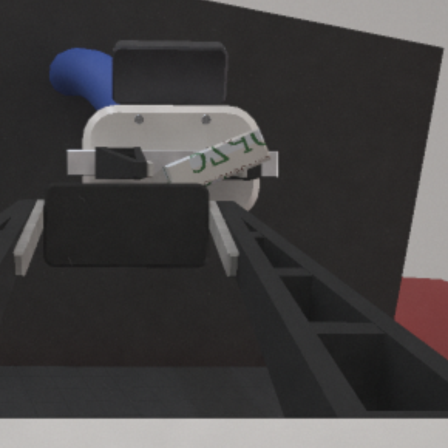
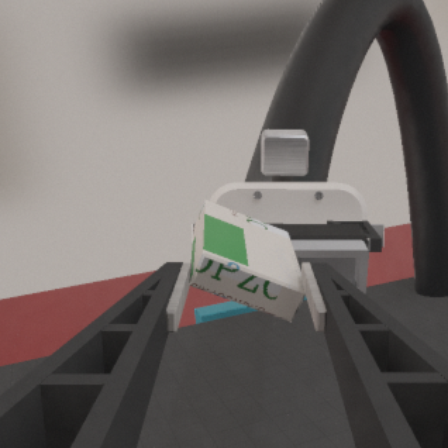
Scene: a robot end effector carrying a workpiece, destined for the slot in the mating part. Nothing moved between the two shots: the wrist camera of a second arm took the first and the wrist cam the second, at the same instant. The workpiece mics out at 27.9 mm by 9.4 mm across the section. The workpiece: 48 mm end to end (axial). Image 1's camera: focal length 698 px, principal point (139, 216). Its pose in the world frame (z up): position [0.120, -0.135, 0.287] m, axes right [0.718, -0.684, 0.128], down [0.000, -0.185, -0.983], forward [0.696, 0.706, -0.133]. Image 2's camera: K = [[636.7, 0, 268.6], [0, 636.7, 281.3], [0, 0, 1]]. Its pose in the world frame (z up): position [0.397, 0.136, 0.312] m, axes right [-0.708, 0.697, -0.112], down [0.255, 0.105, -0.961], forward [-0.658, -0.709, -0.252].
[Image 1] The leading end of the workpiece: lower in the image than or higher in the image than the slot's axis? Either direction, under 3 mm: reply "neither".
higher
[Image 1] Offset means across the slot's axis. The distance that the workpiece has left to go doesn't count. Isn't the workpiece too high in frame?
Yes
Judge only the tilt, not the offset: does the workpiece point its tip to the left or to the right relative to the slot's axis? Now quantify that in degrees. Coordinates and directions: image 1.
3 degrees right
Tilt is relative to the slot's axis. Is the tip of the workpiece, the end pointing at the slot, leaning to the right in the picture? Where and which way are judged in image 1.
Yes
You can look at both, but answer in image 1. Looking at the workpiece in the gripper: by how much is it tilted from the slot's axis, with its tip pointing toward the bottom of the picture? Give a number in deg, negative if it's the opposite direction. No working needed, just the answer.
0
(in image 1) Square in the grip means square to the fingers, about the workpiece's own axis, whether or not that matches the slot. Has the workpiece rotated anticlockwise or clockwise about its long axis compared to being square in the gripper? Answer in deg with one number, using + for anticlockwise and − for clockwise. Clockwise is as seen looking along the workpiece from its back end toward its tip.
-23
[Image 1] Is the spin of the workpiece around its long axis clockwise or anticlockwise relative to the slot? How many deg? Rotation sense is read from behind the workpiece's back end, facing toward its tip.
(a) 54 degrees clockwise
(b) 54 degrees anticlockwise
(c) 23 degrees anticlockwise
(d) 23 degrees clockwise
d
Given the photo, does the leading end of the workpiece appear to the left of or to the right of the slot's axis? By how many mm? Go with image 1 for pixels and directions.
24.9 mm right
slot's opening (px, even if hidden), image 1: (126, 225)
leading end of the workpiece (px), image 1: (218, 162)
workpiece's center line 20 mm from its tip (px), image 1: (206, 168)
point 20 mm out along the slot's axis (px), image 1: (126, 225)
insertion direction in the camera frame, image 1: [0.02, -0.01, -1.00]
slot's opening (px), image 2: (315, 272)
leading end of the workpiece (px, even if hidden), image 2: (241, 228)
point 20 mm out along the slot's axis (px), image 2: (322, 297)
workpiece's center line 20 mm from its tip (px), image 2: (244, 250)
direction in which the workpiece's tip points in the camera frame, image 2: [-0.08, -0.39, 0.92]
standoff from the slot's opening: 5.0 mm
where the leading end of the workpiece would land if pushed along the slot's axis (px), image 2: (241, 223)
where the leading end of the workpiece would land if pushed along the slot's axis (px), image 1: (221, 160)
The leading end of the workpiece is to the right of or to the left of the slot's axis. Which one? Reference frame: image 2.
left
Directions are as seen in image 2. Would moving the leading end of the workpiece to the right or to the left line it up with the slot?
right
